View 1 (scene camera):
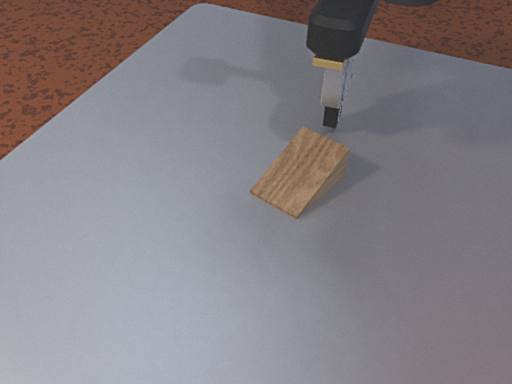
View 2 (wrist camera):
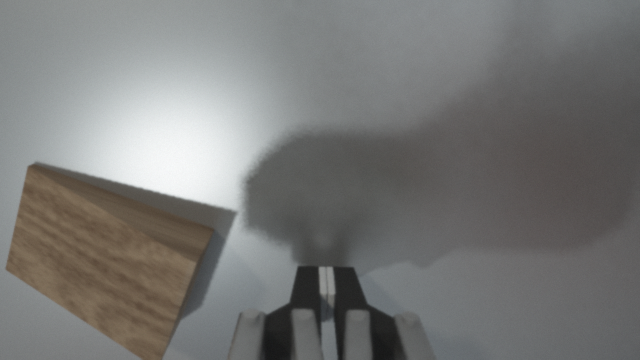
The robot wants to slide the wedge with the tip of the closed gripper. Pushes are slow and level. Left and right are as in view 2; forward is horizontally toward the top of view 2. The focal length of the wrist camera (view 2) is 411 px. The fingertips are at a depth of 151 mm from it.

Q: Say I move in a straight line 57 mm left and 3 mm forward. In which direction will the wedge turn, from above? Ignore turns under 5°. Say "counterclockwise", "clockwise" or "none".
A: none

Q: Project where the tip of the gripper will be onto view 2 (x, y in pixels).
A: (169, 275)

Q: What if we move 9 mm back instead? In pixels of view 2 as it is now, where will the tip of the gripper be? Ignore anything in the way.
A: (325, 302)

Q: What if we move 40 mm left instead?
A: (215, 281)

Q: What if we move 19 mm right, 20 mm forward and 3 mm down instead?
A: (376, 227)
